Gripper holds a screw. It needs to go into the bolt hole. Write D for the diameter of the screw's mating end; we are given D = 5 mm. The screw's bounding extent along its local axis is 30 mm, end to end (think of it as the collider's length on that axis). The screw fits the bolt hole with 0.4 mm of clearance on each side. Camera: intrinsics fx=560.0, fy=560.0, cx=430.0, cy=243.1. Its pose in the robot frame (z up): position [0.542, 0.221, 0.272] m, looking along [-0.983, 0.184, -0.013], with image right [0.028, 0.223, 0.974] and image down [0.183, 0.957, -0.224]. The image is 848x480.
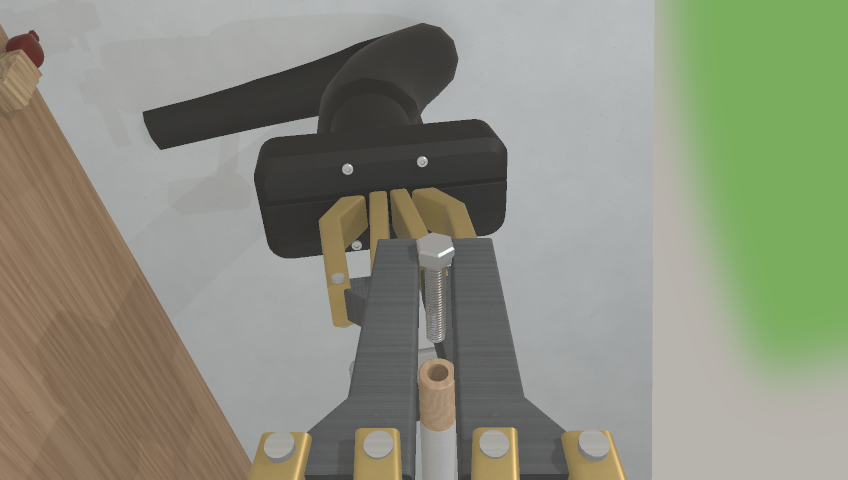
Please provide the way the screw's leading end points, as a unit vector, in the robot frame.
[-0.47, 0.86, -0.17]

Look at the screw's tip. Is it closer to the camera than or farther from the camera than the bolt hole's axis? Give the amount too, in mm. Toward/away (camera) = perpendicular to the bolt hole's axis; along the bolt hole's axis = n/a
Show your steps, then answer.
Leading end at (435, 336), bolt hole at (437, 372)
Gap along the axis ≈ 11.2 mm
Pushed straight in, it lands at (435, 364)
Its miss has a component of 8.0 px farther from the camera
Scale that way ≈ 3.03 px/mm
Offset = 8.0 / 3.03 = 2.6 mm
So: Farther, 2.6 mm

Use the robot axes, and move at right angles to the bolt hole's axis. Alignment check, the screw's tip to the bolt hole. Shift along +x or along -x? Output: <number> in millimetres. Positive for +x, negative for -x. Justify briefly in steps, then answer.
Move right ≈ 0.4 mm, along [0.04, 0.22, 0.98]
Move farther from the camera ≈ -2.6 mm, along [-0.88, -0.45, 0.13]
x: 0.4 × 0.04 + -2.6 × -0.88 = 2.3 mm
So: 2.3

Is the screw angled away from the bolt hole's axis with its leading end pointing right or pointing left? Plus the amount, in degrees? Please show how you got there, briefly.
Leading end at (435, 336)
30 mm back along its center line: (435, 243)
If it were straight, that would be at (435, 243)
The difference has a component of 0.0 px right
At about 4.55 px/mm, that's 0.0 / 4.55 = 0.0 mm
Its rear end leans asin(0.0 / 30) = 0° that way
So: 0°

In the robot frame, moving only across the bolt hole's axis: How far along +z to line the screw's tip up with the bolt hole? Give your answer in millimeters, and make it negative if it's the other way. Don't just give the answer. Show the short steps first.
Move right ≈ 0.4 mm, along [0.04, 0.22, 0.98]
Move farther from the camera ≈ -2.6 mm, along [-0.88, -0.45, 0.13]
z: 0.4 × 0.98 + -2.6 × 0.13 = 0.1 mm
So: 0.1

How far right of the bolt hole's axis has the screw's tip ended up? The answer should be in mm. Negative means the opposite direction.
-0.4

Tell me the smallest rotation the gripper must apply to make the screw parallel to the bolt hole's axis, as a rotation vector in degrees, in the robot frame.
[0, 0, 0]
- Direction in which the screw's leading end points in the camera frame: [0.01, 0.78, 0.63]
